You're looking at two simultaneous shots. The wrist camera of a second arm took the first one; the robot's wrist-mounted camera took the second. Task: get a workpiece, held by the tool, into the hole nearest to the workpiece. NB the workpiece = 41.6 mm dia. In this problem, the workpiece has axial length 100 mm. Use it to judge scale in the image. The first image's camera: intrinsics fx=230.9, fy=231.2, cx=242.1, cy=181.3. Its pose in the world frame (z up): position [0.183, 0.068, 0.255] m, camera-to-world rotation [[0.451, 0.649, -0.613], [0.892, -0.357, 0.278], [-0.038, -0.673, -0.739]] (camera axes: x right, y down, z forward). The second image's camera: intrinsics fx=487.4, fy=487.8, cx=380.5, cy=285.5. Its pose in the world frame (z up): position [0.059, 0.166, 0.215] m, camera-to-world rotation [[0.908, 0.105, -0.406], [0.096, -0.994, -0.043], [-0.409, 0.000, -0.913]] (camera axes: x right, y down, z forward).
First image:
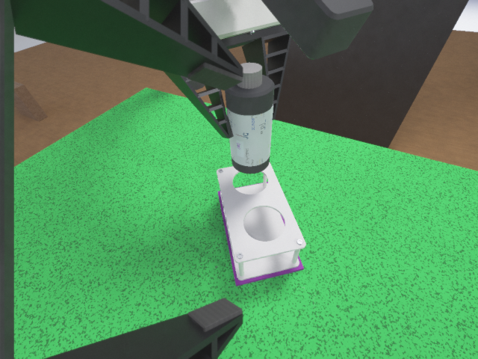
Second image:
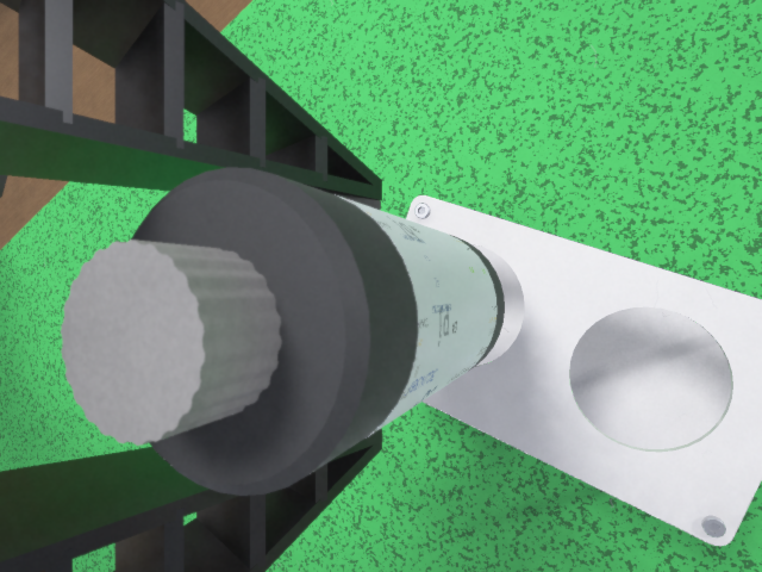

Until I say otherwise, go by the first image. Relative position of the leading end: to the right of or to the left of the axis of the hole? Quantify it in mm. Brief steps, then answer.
Leading end at [250, 161], hole at [250, 180]
Gap along the axis ≈ 29.7 mm
Pushed straight in, it lands at [250, 180]
Its miss has a component of 0.7 px to the right
Scale that way ≈ 0.83 px/mm
Offset = 0.7 / 0.83 = 0.8 mm
Answer: 0.8 mm right
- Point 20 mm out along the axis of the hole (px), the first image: [249, 168]
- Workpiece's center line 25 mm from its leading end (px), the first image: [250, 143]
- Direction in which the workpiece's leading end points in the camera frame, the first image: [0.04, 0.67, 0.74]
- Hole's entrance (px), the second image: [460, 305]
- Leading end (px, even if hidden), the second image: [433, 305]
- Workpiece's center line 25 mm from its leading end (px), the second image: [401, 309]
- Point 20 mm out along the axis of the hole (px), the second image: [443, 308]
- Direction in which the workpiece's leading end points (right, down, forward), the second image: [0.41, 0.00, 0.91]
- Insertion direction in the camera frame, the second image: [0.41, 0.00, 0.91]
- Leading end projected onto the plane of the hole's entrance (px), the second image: [459, 302]
